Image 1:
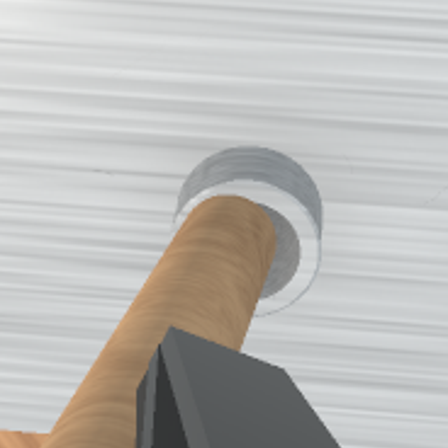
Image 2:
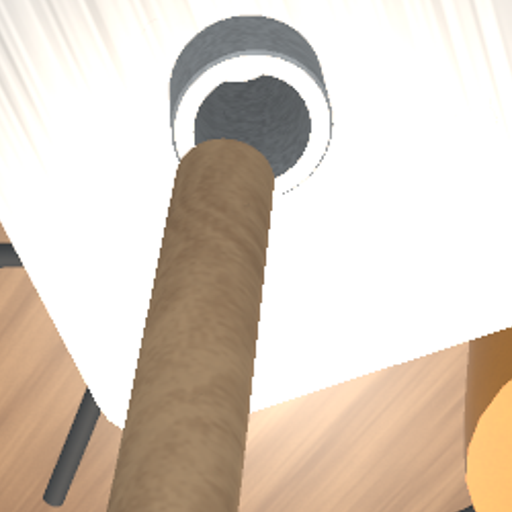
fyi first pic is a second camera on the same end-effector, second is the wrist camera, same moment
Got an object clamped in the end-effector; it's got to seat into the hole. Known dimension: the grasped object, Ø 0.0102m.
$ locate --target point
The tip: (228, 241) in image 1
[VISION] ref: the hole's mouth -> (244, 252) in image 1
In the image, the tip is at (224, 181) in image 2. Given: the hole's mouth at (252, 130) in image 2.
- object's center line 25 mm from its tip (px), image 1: (192, 313)
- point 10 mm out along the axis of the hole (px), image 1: (239, 293)
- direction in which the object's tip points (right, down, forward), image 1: [0.17, -0.29, 0.94]
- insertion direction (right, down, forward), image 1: [0.11, -0.45, 0.88]
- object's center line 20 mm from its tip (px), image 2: (205, 305)
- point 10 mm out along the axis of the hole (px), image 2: (258, 172)
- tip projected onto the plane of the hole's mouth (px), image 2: (222, 157)
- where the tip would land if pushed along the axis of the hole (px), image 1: (231, 218)
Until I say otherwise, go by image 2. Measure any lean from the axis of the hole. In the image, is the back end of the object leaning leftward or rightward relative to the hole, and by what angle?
Leftward, 9°
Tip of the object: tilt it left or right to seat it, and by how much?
Left by 9°
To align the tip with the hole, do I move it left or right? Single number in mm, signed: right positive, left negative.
3.5
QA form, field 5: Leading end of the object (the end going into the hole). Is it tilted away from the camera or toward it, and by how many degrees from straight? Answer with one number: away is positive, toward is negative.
-7°
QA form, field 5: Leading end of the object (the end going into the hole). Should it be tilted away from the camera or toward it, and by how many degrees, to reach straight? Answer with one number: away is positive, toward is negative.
7°
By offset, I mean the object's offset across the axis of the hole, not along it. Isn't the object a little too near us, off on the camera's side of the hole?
No
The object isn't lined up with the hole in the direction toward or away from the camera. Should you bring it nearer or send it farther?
Nearer
